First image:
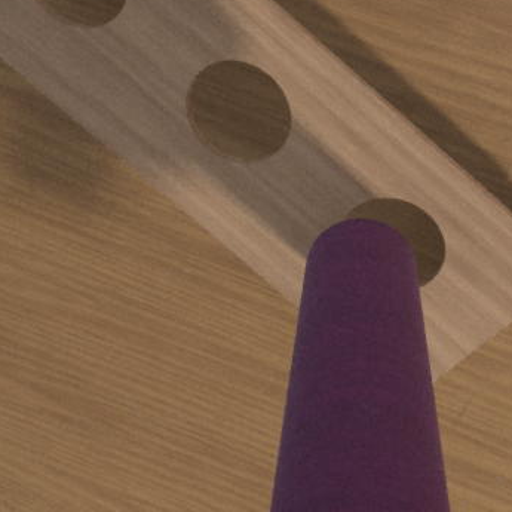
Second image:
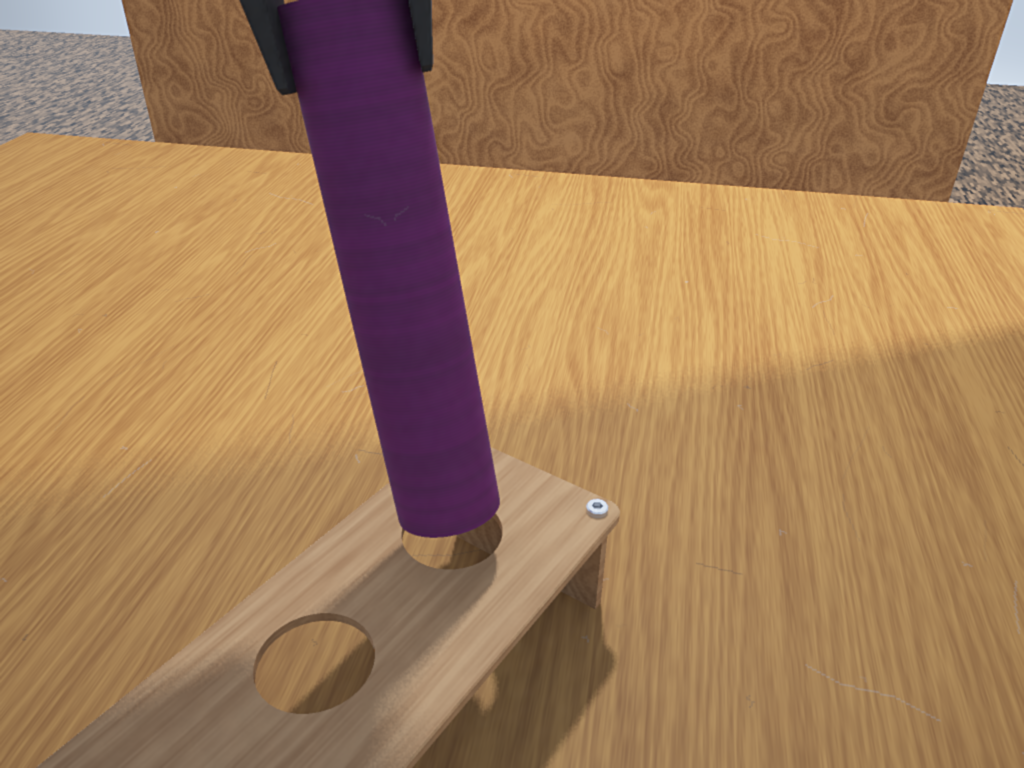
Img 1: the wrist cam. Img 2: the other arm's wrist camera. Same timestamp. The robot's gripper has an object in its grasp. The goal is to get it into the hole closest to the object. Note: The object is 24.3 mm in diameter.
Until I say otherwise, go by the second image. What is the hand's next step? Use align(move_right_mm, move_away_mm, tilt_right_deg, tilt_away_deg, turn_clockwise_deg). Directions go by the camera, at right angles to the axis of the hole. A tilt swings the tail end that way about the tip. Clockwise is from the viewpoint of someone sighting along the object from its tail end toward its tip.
align(0.4, 4.5, 8, -13, 0)
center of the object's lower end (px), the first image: (360, 269)
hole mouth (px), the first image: (391, 245)
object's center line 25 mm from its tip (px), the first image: (360, 324)
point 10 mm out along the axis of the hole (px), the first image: (382, 268)
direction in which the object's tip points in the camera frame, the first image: [0.01, -0.30, 0.95]
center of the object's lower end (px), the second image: (449, 508)
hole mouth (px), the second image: (452, 531)
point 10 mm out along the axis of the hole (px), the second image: (450, 501)
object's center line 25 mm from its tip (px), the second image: (429, 412)
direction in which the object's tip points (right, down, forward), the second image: [0.15, 0.91, 0.38]
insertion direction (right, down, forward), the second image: [-0.01, 0.82, 0.57]
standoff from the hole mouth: 12.0 mm
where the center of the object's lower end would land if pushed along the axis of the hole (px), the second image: (451, 544)
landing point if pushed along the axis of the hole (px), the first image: (372, 242)
